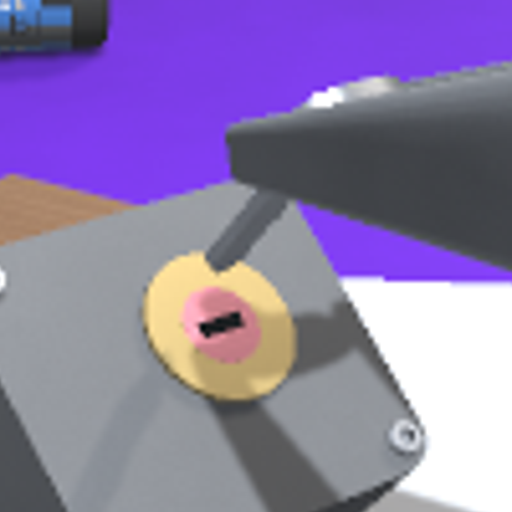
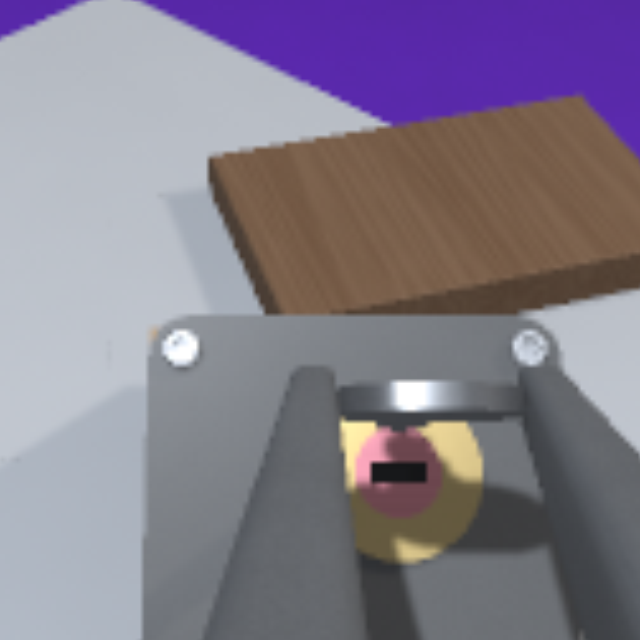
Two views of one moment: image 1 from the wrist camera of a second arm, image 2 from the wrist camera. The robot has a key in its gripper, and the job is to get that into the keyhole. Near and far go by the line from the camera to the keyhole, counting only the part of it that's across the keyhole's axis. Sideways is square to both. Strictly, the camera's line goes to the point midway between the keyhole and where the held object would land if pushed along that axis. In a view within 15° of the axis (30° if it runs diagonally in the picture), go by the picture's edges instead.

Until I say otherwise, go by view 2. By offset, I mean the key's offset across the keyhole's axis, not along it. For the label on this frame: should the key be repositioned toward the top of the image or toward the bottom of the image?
Bottom

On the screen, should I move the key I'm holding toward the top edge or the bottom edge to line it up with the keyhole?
bottom

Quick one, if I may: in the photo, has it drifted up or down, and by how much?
Up, 7.0 mm
